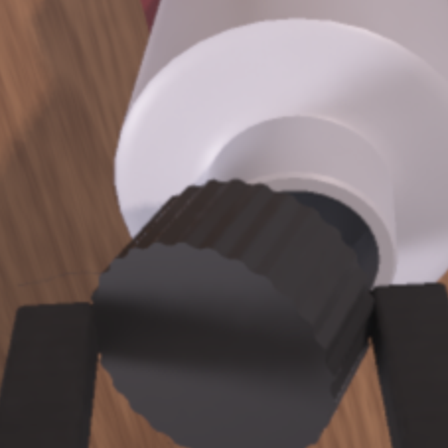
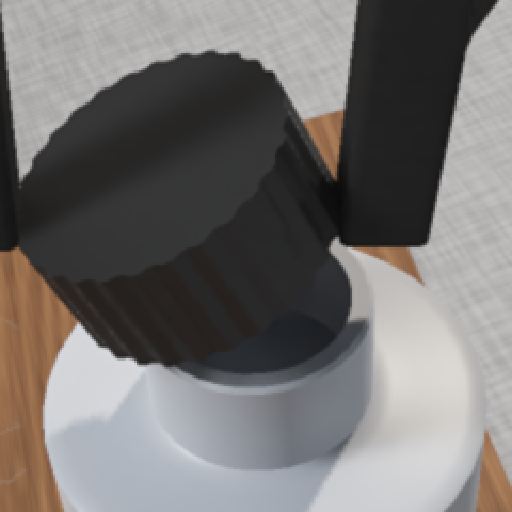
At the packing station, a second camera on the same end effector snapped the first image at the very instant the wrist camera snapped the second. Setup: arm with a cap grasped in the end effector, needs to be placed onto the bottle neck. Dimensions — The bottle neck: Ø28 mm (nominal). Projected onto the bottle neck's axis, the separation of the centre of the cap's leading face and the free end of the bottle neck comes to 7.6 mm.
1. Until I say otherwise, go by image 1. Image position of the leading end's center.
[256, 287]
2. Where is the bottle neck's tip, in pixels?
[296, 259]
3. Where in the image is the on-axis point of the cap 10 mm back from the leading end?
[224, 334]
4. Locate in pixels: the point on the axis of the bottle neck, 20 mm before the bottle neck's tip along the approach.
[292, 360]
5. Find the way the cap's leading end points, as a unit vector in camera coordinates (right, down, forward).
[0.38, -0.40, 0.83]
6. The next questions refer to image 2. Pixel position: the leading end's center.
[205, 248]
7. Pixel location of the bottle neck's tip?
[253, 297]
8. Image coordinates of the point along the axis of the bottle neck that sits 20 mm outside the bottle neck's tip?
[243, 171]
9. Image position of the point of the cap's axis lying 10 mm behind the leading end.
[166, 190]
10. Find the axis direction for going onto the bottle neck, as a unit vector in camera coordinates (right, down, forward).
[0.10, 0.66, 0.75]
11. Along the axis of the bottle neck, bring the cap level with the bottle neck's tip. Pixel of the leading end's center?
[210, 293]
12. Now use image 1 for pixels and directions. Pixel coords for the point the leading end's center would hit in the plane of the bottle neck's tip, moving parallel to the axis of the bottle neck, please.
[260, 252]
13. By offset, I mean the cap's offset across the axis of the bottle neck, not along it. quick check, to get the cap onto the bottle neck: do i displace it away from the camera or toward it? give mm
away from the camera, 1 mm
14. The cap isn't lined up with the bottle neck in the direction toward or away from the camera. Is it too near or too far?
Too near
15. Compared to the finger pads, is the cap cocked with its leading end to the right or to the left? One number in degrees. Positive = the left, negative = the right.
-27
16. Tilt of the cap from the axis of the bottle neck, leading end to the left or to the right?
right
